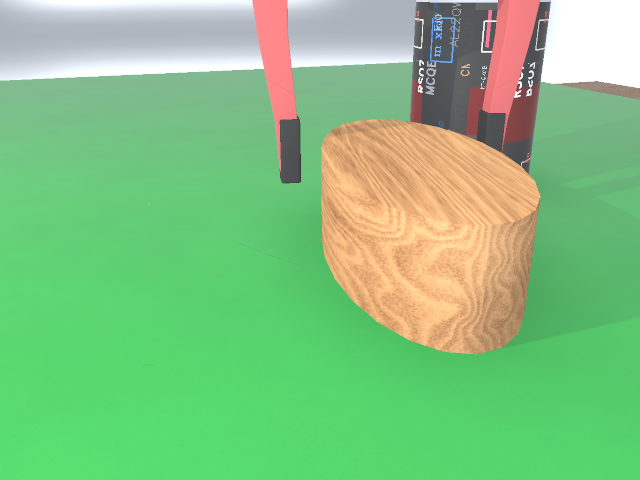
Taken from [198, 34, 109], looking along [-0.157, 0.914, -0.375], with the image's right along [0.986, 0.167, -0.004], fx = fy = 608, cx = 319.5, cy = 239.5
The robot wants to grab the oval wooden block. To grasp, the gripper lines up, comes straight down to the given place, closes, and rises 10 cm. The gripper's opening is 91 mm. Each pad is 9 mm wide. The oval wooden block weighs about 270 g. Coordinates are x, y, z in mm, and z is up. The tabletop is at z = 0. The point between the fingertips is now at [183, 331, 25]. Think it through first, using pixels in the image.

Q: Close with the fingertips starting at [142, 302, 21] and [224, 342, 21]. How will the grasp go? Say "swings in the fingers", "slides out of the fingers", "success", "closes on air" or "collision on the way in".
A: Open fingertips: [300, 195] and [473, 179]
Their height above the table: 21 mm
Way in: clear.
The fingers overlap it by 24 mm from their tips.
Width at the pads: 73 mm
Once gripped, the pads press on it about 10° from head-on.
Weight: about 270 g
Center of mass: [412, 206], 33 mm horizontally from the middle of where it's gripped
The pads can hold that.
Answer: success
